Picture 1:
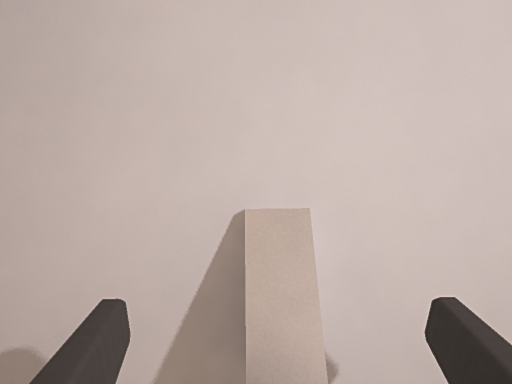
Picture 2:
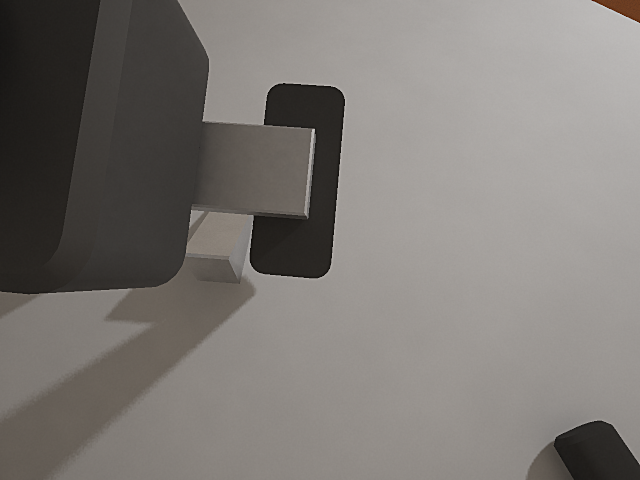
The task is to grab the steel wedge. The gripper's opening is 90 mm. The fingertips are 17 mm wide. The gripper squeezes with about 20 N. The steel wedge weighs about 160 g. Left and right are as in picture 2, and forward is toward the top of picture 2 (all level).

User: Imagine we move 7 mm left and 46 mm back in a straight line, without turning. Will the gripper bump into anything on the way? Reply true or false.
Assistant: false
